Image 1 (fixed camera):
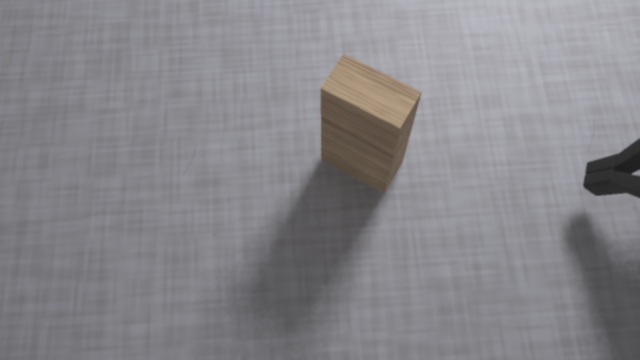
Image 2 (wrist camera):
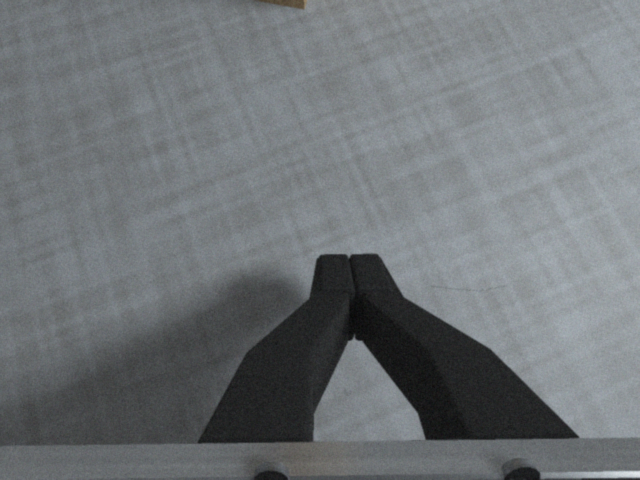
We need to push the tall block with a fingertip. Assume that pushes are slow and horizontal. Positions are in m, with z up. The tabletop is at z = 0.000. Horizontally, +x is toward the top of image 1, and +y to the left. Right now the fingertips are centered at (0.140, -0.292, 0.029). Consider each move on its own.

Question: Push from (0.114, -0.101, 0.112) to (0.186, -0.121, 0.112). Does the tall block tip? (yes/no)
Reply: yes

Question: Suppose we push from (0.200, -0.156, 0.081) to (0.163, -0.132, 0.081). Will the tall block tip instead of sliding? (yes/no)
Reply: yes

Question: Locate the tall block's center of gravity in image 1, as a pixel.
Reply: (365, 129)

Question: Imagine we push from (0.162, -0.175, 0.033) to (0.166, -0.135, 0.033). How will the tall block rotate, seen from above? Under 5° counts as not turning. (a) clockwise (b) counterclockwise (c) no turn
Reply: c
